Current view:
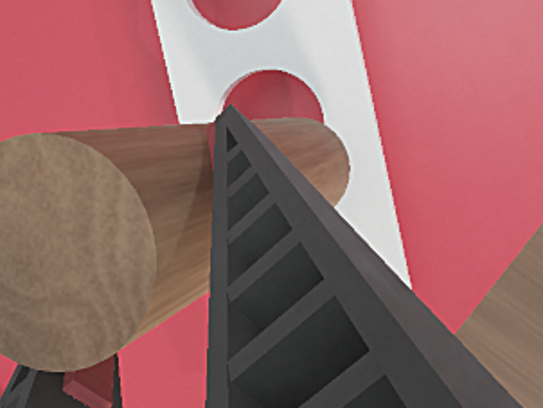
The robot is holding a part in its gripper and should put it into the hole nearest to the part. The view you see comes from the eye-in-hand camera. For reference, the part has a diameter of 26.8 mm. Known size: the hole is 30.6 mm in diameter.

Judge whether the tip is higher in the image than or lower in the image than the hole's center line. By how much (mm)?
Lower, 10.7 mm
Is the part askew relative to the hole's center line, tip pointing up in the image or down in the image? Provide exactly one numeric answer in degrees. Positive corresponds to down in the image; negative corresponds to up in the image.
1.0
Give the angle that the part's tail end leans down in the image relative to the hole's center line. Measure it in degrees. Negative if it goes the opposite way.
-1.0
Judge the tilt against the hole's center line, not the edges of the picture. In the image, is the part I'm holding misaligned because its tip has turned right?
Yes
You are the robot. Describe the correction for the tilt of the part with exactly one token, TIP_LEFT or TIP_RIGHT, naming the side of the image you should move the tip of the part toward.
TIP_LEFT
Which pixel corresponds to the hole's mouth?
(268, 126)
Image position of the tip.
(298, 169)
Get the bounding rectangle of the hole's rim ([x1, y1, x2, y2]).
[214, 69, 324, 182]
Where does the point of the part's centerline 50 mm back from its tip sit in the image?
(243, 188)
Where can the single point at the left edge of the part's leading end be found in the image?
(249, 167)
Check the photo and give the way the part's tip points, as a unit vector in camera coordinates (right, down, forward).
[0.30, -0.13, 0.94]
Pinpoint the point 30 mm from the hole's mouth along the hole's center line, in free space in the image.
(239, 131)
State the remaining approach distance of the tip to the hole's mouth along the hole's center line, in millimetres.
Unclear from nearly end-on: about 3 to 26 mm. A look from the side would help.
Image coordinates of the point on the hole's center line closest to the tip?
(261, 127)
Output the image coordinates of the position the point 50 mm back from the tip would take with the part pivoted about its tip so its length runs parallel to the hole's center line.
(251, 192)
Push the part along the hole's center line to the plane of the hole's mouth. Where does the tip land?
(304, 166)
